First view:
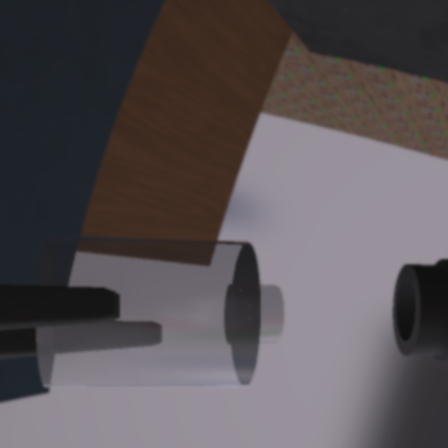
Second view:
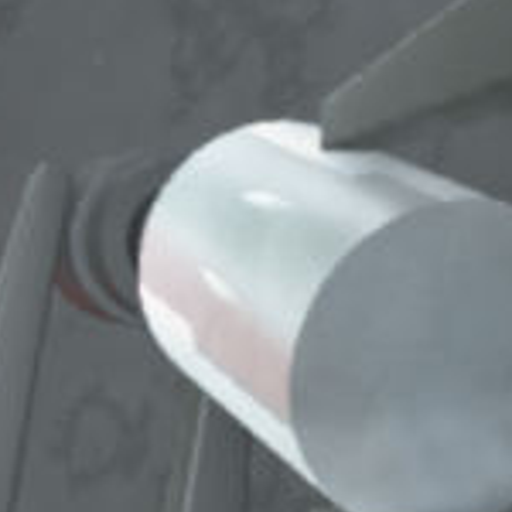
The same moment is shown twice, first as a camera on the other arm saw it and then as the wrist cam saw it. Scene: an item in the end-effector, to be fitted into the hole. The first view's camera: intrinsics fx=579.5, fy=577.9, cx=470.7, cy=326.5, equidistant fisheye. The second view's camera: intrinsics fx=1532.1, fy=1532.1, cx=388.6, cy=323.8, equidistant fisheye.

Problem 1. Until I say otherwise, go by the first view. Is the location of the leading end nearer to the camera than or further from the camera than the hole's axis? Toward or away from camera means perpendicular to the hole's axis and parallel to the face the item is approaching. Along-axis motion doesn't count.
Nearer
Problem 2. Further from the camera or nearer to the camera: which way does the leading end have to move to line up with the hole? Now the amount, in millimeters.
0.7 mm further
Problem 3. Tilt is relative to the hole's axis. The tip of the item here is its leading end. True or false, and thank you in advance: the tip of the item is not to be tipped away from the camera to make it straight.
True
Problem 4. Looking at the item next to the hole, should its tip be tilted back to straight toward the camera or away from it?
Its tip should be tilted back toward the camera.
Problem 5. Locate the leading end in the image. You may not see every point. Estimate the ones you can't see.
[276, 314]
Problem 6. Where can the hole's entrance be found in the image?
[405, 309]
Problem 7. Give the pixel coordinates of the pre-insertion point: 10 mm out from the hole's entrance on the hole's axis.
[361, 308]
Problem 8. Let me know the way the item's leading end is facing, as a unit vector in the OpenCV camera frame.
[0.82, 0.01, 0.57]
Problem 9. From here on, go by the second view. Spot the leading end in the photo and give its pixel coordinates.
[252, 247]
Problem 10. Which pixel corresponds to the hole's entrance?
[179, 240]
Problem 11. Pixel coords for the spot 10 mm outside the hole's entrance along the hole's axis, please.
[207, 242]
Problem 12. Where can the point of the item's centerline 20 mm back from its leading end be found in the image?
[321, 290]
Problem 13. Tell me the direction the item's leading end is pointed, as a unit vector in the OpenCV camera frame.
[-0.42, -0.25, 0.87]
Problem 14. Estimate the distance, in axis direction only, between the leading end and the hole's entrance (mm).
28.6
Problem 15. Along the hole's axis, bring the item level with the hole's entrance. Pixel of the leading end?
[167, 243]
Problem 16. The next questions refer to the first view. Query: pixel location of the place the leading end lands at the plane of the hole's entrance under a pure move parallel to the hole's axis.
[406, 316]
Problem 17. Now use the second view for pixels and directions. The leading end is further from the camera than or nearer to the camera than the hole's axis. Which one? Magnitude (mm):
1.6 mm nearer
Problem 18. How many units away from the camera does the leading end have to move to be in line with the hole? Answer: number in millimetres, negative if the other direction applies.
1.6
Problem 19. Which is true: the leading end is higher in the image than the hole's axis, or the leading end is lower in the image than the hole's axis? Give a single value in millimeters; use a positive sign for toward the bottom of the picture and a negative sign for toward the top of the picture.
0.4
